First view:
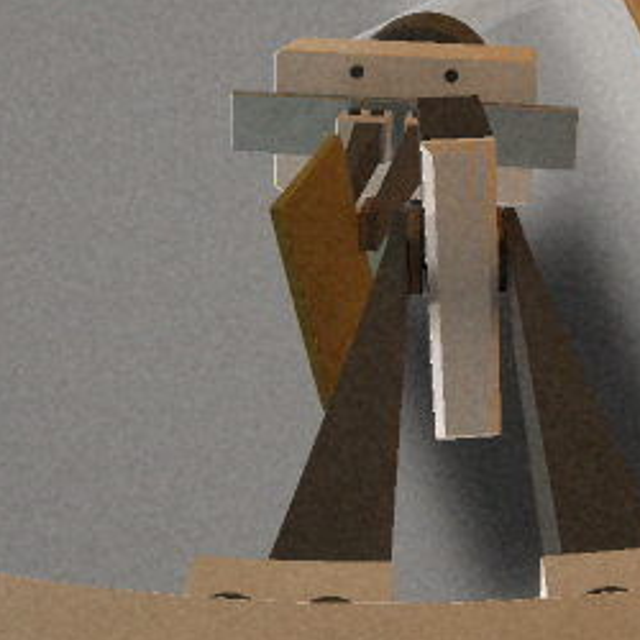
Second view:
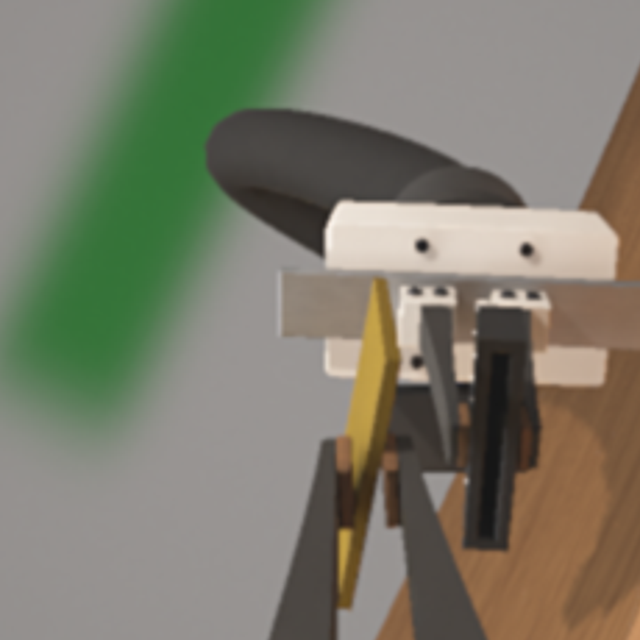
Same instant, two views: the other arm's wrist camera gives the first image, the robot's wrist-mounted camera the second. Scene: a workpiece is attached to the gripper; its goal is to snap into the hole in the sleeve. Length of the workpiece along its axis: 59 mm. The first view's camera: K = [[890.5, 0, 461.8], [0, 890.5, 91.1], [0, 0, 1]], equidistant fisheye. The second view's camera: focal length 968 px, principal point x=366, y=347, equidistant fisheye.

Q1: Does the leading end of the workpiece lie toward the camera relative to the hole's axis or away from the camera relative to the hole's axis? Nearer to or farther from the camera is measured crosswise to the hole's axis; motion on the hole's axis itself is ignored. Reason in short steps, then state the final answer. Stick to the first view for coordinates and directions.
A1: Leading end at x=302, y=314, hole at x=452, y=233
Gap along the axis ≈ 1.8 mm
Pushed straight in, it lands at x=301, y=319
Its miss has a component of 92.5 px away from the camera
Scale that way ≈ 4.88 px/mm
Offset = 92.5 / 4.88 = 19.0 mm
So: Away
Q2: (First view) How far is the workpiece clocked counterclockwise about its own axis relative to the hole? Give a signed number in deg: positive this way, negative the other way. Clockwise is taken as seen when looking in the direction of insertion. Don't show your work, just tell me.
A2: -9
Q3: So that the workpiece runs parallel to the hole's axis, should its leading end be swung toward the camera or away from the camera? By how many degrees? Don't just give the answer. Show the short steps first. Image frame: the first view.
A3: Leading end at x=302, y=314
50 mm back along its center line: x=347, y=228
If it were straight, that would be at x=321, y=218
The difference has a component of 7.8 px away from the camera
At about 3.82 px/mm, that's 7.8 / 3.82 = 2.0 mm
Its back end leans asin(2.0 / 50) = 2° that way, so its leading end points toward the camera
So: Away, 2°
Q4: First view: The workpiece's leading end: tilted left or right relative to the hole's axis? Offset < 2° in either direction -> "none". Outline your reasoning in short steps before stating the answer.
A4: Leading end at x=302, y=314
50 mm back along its center line: x=347, y=228
If it were straight, that would be at x=321, y=218
The difference has a component of 26.9 px right
At about 4.13 px/mm, that's 26.9 / 4.13 = 6.5 mm
Its back end leans asin(6.5 / 50) = 7° that way, so its leading end points left
So: Left
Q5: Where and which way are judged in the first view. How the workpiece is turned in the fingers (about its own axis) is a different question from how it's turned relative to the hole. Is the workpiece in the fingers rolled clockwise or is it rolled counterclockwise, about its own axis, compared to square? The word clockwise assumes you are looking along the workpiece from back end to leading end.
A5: Clockwise
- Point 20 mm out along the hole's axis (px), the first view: x=445, y=195
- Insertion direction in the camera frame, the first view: [0.08, 0.23, -0.97]
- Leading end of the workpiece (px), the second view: x=361, y=375
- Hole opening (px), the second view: x=493, y=450
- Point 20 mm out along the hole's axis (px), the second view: x=494, y=492
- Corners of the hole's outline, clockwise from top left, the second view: x=492, y=353, x=510, y=354, x=494, y=539, x=477, y=538
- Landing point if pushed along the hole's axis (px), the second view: x=362, y=372
